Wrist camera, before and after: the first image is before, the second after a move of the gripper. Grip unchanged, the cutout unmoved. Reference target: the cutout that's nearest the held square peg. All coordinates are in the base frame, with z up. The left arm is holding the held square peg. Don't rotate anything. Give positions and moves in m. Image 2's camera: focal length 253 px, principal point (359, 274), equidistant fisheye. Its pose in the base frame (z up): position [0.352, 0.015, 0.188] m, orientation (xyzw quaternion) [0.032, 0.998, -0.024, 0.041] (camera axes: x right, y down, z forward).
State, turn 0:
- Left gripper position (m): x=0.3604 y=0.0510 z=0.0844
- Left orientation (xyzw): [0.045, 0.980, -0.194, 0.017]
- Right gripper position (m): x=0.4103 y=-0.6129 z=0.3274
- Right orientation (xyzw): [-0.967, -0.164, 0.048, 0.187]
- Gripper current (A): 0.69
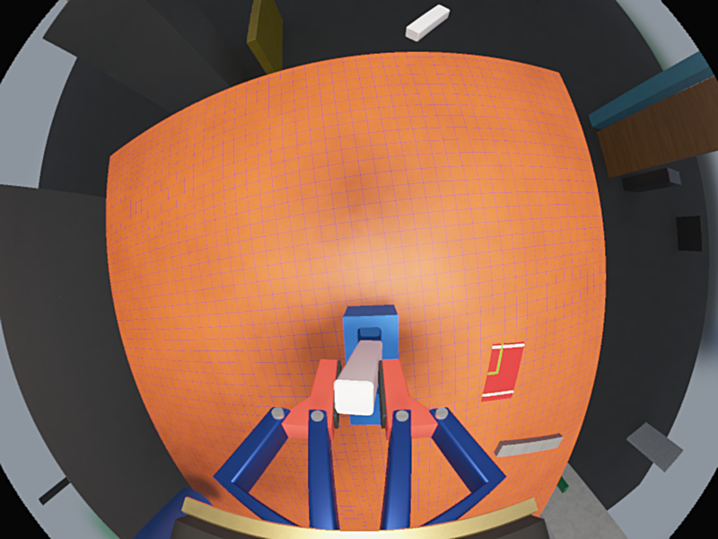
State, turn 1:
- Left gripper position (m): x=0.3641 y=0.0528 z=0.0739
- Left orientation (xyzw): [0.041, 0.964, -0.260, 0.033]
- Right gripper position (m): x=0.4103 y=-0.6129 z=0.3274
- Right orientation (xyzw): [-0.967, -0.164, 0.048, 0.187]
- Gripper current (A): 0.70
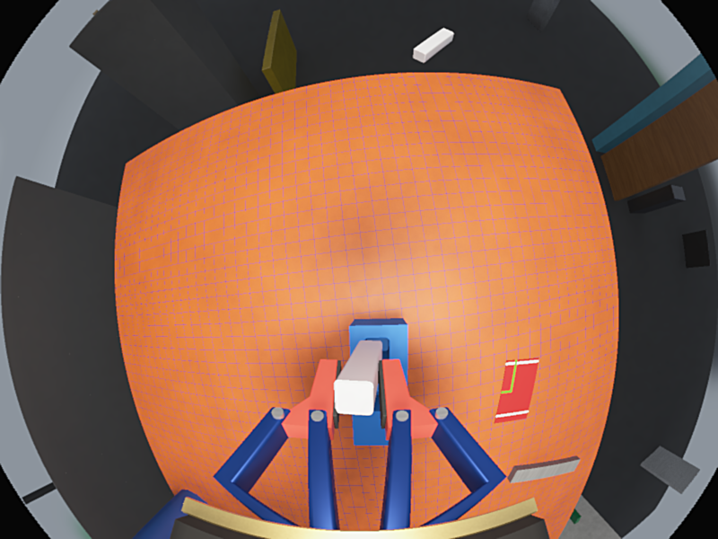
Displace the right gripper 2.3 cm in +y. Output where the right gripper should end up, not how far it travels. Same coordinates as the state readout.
x=0.4103 y=-0.5899 z=0.3274
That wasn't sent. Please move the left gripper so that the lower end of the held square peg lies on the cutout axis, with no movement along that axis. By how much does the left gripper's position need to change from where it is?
x=-0.0039 y=-0.0001 z=0.0000
